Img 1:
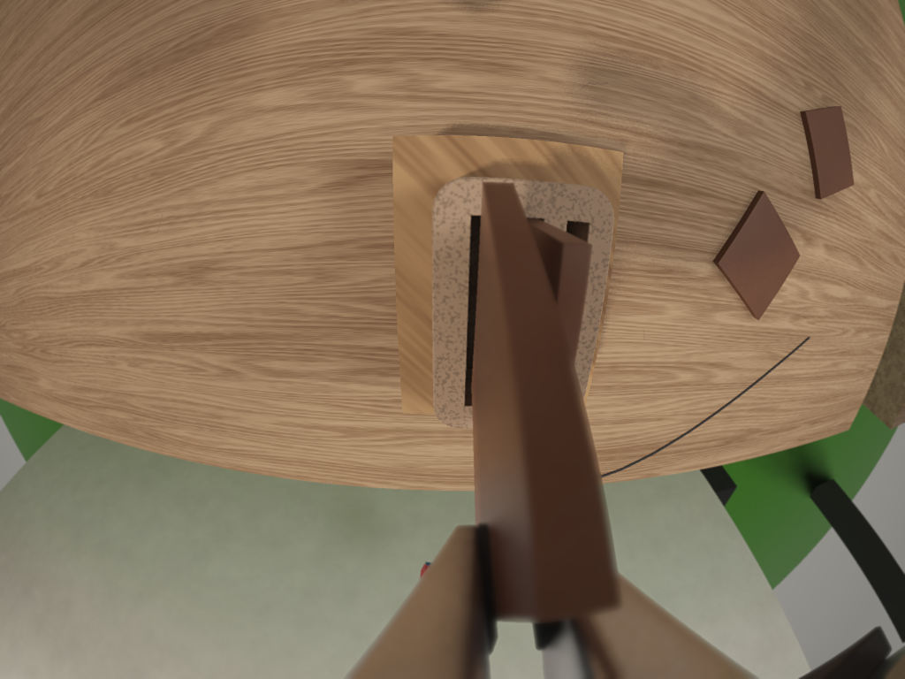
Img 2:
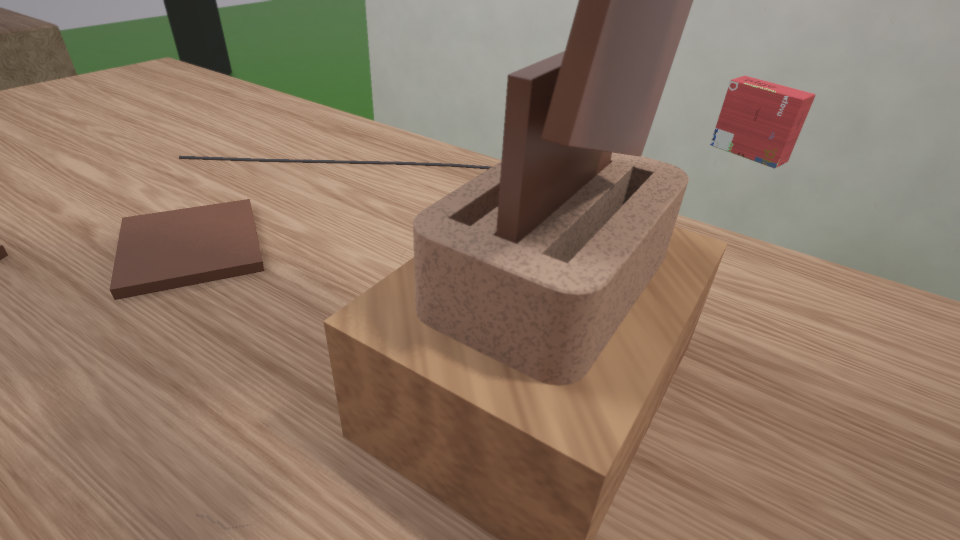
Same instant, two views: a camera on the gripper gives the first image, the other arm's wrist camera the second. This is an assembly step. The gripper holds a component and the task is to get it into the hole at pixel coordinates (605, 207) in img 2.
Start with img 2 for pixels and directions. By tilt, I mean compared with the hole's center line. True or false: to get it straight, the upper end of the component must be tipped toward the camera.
True
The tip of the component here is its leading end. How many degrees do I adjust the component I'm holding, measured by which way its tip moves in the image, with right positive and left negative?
6.3°
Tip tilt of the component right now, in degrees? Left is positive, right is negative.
+6.3°
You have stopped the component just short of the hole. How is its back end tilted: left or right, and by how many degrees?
Right, 6.3°
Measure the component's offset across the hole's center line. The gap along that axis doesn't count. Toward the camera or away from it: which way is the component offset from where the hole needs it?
Toward
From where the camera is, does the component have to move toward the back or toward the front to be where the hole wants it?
back
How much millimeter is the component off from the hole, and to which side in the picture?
4.3 mm to the left
